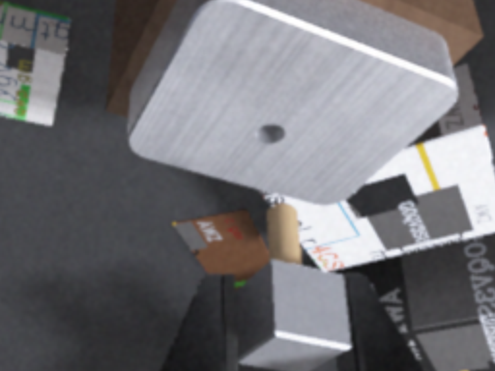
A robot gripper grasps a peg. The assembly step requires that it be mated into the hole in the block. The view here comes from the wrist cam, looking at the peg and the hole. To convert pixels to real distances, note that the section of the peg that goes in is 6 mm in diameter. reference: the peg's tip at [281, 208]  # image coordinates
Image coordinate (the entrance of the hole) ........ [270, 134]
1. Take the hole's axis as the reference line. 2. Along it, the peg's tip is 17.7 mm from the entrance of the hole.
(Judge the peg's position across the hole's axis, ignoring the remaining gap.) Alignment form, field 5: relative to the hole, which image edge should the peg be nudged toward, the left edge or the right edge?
Left edge

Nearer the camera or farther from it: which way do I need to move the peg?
Nearer the camera.

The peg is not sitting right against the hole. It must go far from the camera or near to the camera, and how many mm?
Near to the camera, by 1.7 mm.

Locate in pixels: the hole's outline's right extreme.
[285, 132]

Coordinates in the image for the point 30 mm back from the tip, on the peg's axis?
[290, 350]

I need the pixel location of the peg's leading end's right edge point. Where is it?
[292, 208]

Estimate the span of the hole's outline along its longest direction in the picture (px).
30 px

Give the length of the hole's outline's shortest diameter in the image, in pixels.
19 px

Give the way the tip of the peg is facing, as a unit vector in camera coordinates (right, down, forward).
[0.01, -0.87, 0.49]

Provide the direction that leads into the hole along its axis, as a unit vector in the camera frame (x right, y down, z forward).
[0.00, -0.87, 0.49]

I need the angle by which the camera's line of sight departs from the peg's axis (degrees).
56°

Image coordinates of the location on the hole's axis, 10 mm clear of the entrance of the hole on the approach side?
[272, 172]

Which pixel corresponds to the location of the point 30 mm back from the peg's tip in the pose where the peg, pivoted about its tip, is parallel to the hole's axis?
[291, 350]

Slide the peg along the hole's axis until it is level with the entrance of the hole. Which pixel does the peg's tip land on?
[277, 138]
